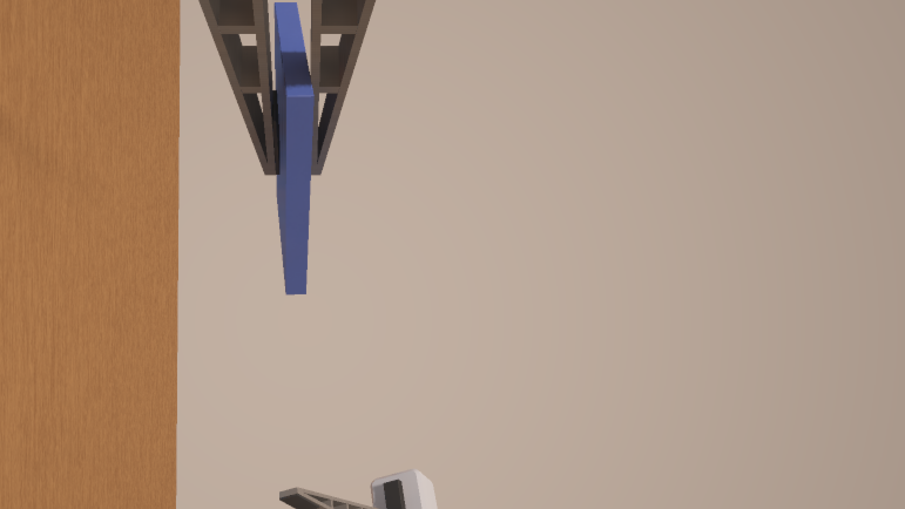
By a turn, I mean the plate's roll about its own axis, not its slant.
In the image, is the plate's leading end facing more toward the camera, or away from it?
Away
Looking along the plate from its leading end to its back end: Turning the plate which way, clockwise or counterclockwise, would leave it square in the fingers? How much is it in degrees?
5 degrees counterclockwise
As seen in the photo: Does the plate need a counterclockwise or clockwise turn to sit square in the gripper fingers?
Clockwise
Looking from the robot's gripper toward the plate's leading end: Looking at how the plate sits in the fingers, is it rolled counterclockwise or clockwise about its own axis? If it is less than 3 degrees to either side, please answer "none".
Counterclockwise
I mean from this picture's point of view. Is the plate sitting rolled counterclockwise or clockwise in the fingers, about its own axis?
Counterclockwise
